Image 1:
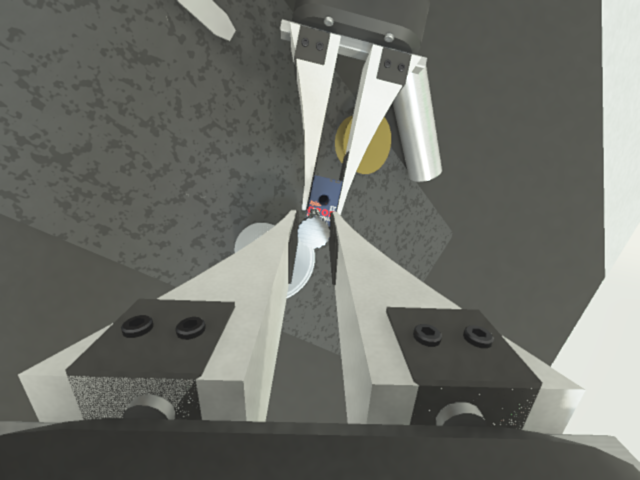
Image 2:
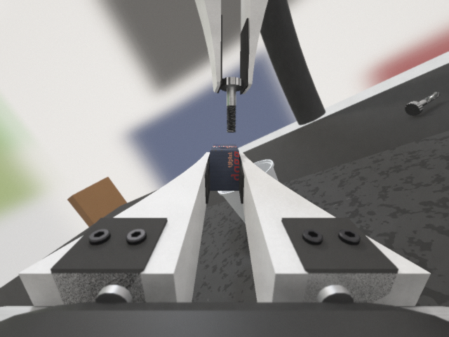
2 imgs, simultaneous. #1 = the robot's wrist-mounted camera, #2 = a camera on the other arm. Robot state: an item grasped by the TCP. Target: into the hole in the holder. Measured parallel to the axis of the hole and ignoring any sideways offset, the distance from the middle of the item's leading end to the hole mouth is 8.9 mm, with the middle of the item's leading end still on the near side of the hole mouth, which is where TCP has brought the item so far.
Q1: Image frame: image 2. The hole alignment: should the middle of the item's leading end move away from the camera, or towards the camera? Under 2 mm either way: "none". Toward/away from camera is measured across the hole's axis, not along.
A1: towards
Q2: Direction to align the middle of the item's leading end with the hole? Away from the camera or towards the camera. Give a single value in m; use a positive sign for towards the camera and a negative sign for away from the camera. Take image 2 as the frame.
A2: 0.007
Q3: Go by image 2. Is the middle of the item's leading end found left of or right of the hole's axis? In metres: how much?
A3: right, 0.004 m
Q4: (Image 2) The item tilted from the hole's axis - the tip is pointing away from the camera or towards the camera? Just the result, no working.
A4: towards
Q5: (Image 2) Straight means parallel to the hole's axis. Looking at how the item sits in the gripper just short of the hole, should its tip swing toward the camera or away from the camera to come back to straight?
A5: Its tip should swing 9° away from the camera.
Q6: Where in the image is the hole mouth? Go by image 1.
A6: (323, 200)
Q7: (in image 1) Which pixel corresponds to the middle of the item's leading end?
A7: (314, 213)
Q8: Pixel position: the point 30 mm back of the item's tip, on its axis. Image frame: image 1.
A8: (313, 232)
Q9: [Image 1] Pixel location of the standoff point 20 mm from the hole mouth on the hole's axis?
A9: (326, 203)
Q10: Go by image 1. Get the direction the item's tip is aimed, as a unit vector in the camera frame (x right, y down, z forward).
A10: [-0.01, -0.37, 0.93]
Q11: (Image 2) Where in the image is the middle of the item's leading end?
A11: (231, 132)
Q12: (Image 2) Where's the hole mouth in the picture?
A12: (224, 147)
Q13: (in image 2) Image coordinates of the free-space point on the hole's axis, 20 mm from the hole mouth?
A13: (224, 112)
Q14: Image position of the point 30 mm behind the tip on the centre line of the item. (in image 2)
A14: (231, 82)
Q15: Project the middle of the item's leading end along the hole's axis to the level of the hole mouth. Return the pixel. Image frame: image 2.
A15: (231, 146)
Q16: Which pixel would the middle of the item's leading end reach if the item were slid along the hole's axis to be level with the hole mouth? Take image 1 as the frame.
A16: (314, 211)
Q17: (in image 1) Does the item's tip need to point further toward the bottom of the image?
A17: Yes
